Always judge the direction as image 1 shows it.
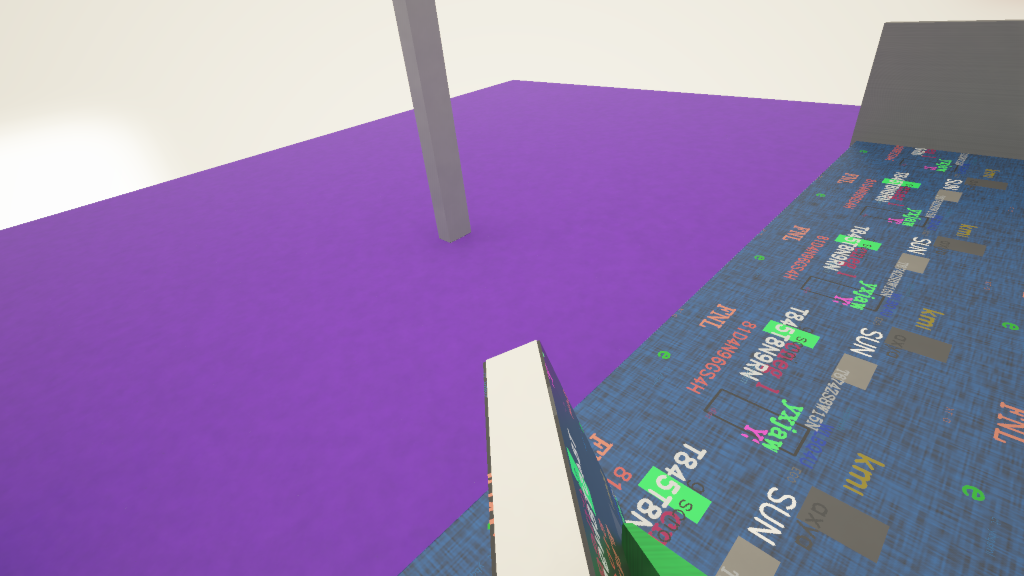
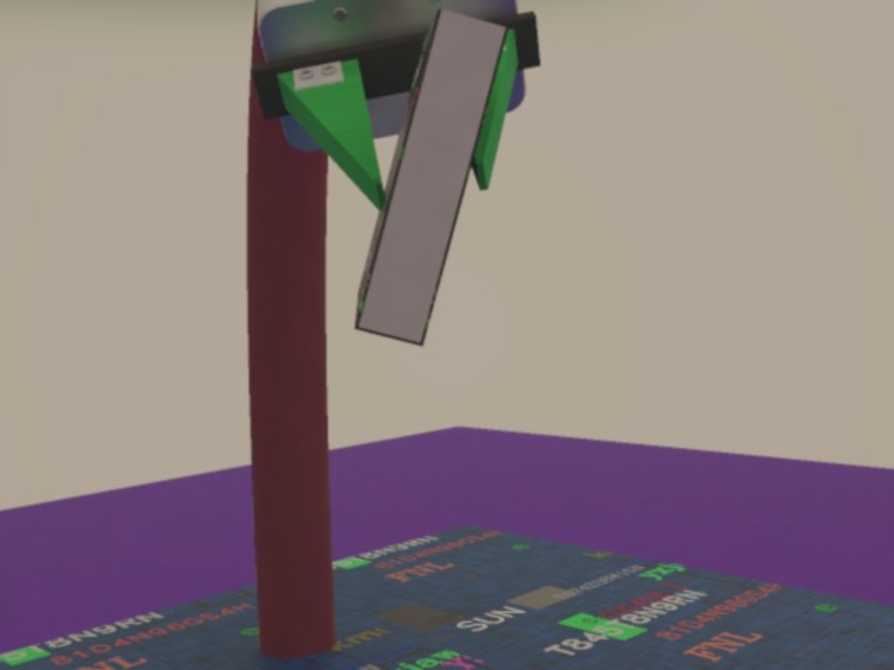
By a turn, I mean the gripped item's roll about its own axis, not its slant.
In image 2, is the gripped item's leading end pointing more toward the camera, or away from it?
toward
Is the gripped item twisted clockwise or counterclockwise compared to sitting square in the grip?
counterclockwise
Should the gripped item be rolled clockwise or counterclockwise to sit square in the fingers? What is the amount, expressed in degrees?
clockwise, 26°
